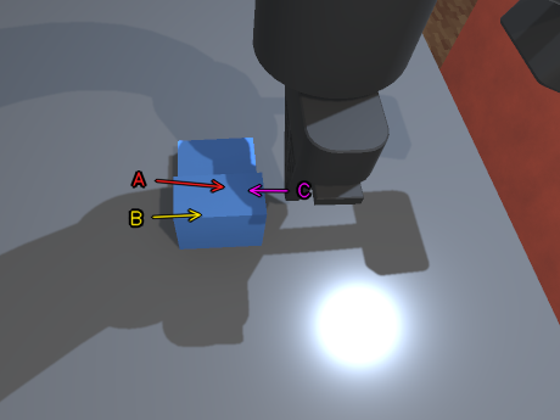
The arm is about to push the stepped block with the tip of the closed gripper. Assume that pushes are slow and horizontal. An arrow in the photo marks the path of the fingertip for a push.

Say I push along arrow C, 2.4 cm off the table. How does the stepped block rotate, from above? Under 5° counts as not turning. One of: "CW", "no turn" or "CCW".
no turn

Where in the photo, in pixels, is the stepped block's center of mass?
(218, 196)
